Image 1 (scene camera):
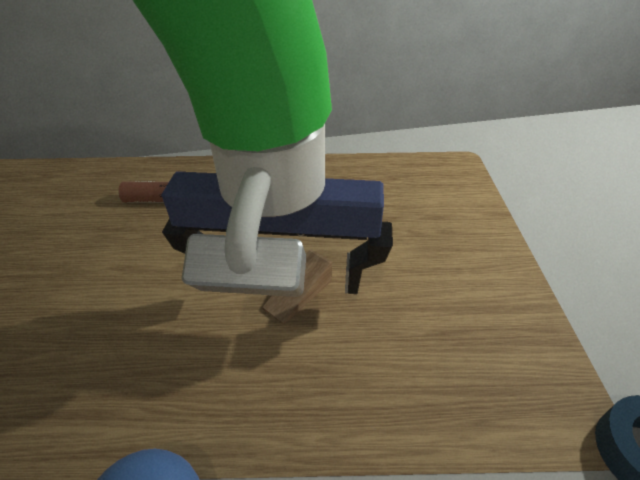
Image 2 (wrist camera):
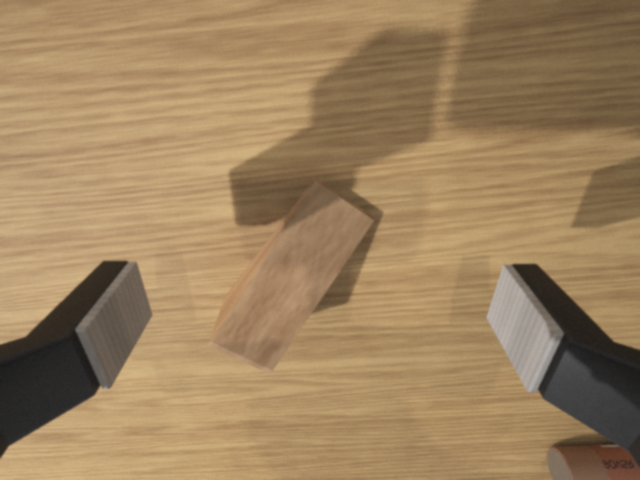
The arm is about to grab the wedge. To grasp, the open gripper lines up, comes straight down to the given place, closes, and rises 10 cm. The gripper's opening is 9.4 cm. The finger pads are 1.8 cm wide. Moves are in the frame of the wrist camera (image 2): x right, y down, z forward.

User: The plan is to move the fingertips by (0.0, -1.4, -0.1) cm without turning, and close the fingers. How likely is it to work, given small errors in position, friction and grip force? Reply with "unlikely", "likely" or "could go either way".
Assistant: unlikely

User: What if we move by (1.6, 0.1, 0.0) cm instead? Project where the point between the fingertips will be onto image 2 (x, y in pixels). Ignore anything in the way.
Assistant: (378, 294)

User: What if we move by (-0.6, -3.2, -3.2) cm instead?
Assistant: (287, 140)

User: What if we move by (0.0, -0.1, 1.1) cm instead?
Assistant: (319, 281)
